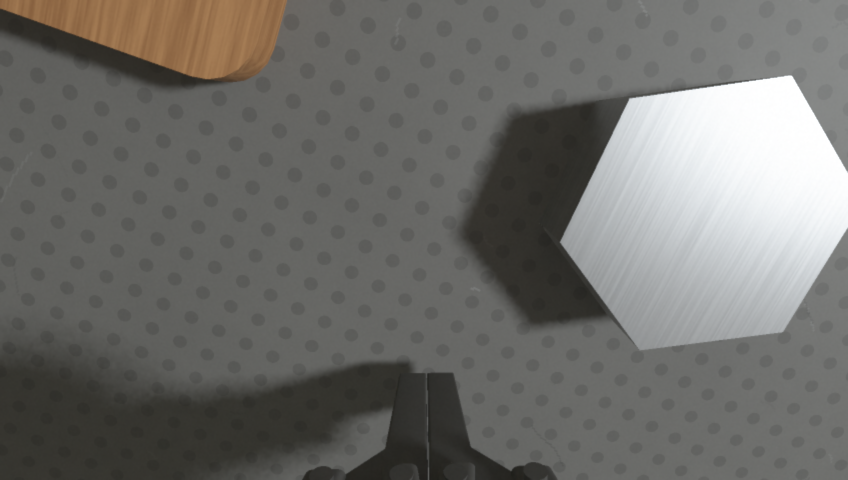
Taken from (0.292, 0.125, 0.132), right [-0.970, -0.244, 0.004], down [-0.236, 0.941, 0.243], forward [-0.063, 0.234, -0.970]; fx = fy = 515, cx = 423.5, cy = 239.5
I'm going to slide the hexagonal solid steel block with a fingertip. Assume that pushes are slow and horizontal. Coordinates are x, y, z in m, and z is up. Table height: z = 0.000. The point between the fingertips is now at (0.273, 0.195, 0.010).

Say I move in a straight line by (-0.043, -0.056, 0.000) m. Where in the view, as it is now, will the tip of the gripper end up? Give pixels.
(655, 233)

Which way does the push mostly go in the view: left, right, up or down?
right

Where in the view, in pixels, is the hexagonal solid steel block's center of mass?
(686, 212)

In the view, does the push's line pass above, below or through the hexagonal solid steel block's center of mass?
Through it

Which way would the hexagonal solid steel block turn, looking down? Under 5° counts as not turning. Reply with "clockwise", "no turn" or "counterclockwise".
no turn

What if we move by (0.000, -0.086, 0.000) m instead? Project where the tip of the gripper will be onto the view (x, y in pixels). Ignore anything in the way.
(520, 63)
